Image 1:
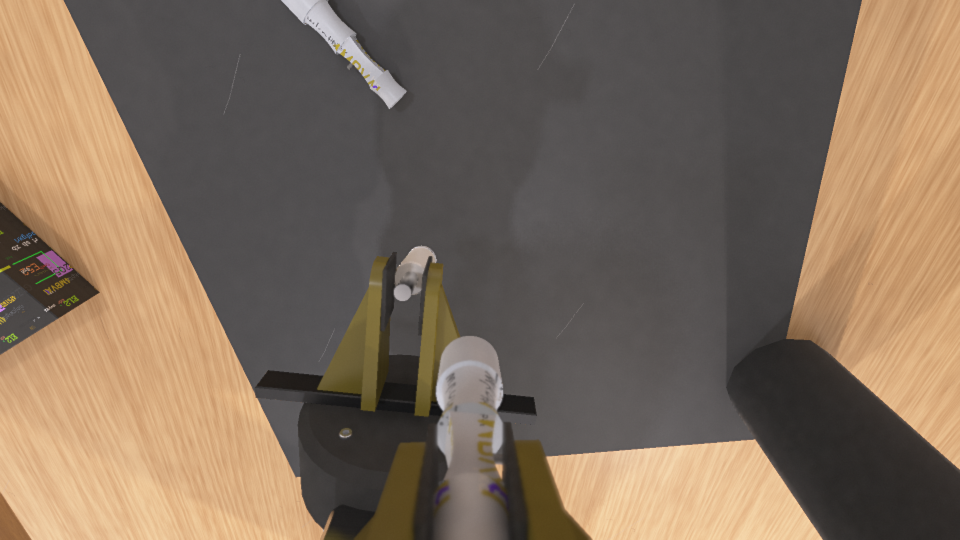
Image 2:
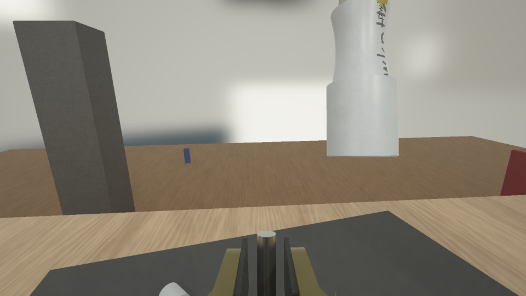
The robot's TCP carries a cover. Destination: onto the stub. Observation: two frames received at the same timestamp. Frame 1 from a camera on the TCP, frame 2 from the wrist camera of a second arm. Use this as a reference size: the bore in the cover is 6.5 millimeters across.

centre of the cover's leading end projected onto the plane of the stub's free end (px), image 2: (361, 249)
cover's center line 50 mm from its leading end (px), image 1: (470, 468)

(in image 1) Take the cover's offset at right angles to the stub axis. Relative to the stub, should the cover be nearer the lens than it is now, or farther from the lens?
Nearer

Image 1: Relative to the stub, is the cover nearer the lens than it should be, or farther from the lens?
Farther
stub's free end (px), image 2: (266, 233)

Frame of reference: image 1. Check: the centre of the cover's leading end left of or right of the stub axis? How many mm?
right, 26.3 mm
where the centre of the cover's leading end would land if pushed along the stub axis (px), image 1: (469, 335)
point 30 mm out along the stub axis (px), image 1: (386, 319)
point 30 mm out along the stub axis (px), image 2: (266, 138)
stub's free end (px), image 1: (402, 292)
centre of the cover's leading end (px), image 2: (360, 156)
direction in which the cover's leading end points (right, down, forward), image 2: [0.00, 1.00, -0.02]
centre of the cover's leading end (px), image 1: (469, 362)

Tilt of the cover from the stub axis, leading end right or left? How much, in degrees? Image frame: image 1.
0 degrees

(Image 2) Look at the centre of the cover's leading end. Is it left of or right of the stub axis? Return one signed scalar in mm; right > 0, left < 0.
26.9

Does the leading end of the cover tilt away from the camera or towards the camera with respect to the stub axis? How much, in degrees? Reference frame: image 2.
0 degrees
